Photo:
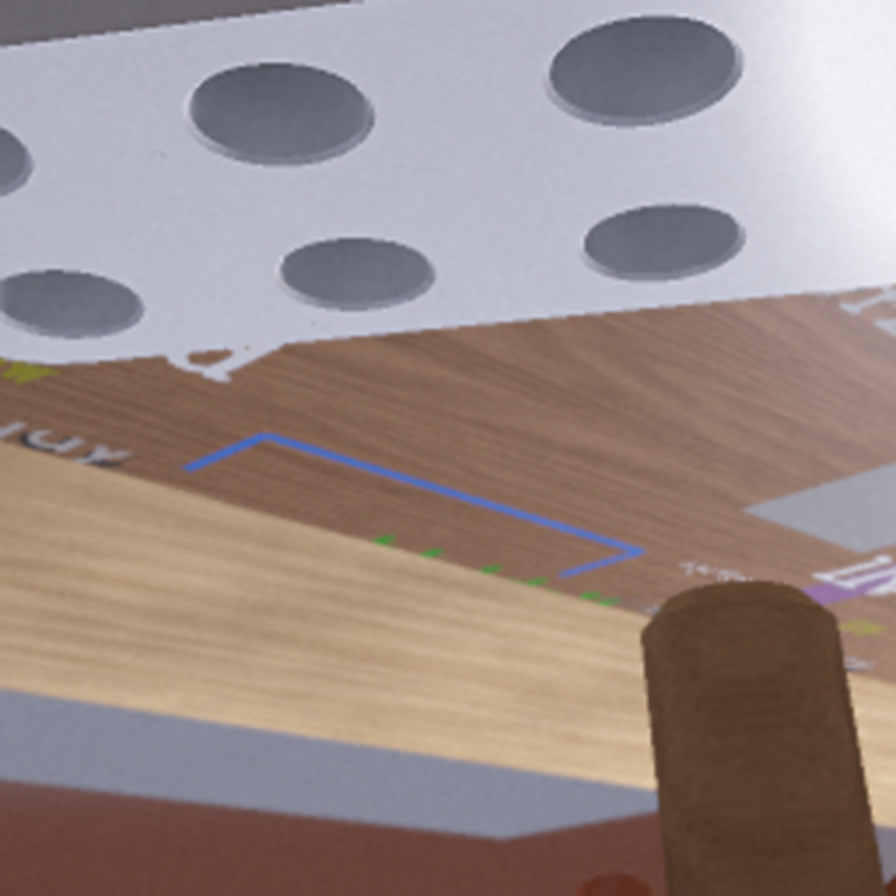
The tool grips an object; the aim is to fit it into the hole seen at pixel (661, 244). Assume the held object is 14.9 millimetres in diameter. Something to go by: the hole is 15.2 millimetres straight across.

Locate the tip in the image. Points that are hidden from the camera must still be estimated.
(734, 603)

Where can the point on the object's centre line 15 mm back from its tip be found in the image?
(764, 815)

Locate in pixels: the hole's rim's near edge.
(656, 208)

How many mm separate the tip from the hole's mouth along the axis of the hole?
37.6 mm

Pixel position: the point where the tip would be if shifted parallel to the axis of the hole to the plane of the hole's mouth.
(676, 180)

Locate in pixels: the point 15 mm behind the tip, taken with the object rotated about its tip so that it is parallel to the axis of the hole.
(763, 816)

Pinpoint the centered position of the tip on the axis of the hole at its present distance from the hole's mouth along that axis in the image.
(712, 644)

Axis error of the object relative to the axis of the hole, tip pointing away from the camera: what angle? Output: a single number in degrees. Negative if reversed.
2.0

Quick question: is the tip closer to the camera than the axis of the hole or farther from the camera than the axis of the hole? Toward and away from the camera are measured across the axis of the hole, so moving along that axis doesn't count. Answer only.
Closer

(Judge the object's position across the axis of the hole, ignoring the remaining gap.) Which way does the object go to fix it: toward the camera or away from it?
Away from the camera, 12.3 mm.
